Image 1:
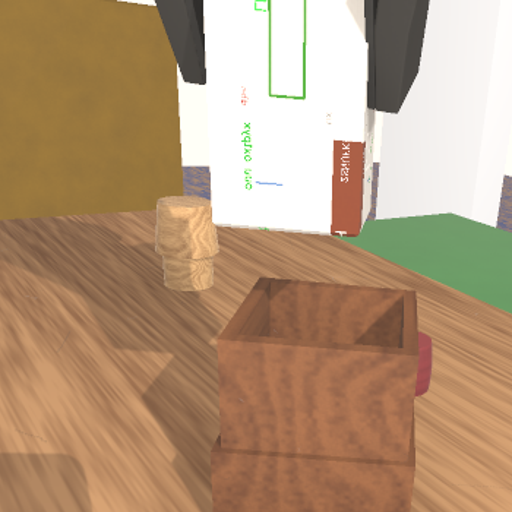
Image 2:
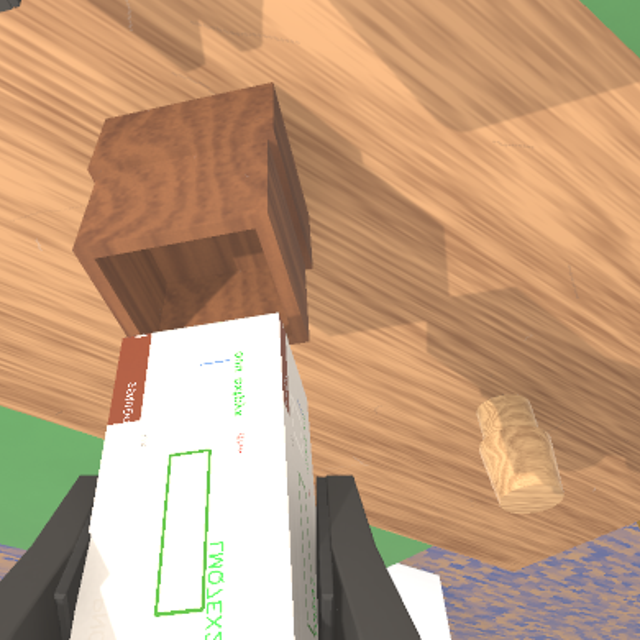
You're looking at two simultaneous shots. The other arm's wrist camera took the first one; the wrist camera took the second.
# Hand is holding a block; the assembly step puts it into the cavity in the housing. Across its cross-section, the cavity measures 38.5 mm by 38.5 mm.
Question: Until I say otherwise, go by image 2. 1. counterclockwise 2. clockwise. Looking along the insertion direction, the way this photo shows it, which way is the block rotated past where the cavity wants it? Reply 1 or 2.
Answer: 2
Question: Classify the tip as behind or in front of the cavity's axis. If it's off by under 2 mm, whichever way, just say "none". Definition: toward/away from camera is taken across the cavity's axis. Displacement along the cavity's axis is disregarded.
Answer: in front
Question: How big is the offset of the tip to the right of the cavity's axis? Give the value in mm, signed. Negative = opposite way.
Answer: 6.2
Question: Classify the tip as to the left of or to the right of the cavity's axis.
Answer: right
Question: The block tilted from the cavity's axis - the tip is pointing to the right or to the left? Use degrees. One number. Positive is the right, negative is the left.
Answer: -1.7
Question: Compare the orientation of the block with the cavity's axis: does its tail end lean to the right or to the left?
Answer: right
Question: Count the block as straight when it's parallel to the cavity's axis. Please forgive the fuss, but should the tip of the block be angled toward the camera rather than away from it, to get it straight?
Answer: No
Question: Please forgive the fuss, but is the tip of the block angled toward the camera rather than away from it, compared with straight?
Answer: Yes
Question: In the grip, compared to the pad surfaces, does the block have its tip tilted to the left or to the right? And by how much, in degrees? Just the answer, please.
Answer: left, 2.9 degrees
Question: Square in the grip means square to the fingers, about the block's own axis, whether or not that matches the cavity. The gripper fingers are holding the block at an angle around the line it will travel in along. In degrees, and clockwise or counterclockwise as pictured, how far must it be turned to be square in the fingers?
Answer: 10.2 degrees, clockwise
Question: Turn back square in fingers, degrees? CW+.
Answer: +10.2°
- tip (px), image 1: (299, 219)
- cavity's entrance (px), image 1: (330, 311)
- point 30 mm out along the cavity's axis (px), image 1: (335, 195)
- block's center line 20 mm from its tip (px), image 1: (300, 130)
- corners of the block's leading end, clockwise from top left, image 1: (217, 225), (252, 203), (366, 213), (355, 237)
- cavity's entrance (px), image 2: (200, 299)
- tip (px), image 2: (221, 367)
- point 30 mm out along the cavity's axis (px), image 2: (188, 404)
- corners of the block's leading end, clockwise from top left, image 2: (128, 336), (275, 312), (302, 394), (175, 413)
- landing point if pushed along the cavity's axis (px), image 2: (227, 284)
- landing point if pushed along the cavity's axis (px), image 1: (297, 314)
